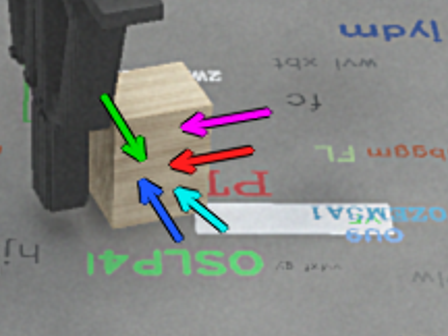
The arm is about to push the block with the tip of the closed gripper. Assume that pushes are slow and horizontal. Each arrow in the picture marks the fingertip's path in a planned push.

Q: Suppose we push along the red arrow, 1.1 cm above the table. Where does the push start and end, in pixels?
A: From (250, 150) to (174, 164)

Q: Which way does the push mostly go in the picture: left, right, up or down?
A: left

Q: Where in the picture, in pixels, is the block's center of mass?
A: (147, 145)

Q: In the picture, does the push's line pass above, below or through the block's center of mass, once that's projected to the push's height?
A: Through it

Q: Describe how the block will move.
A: It slides along with almost no turn.
